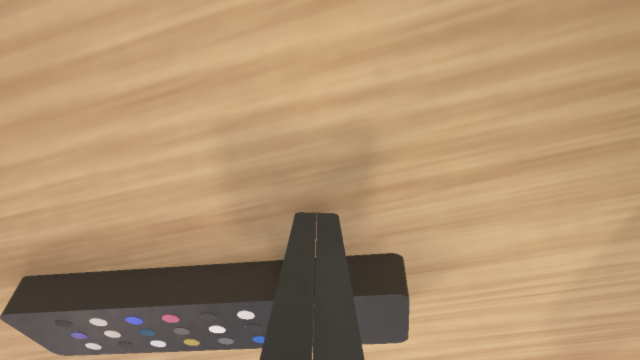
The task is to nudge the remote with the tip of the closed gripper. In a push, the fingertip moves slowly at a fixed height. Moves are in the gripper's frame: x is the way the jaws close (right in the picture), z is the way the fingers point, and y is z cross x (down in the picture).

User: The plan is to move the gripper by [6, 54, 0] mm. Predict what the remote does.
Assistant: It slides, and turns clockwise by about 15° (seen from above).

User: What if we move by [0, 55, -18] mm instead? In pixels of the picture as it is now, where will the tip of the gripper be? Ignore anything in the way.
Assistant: [312, 341]
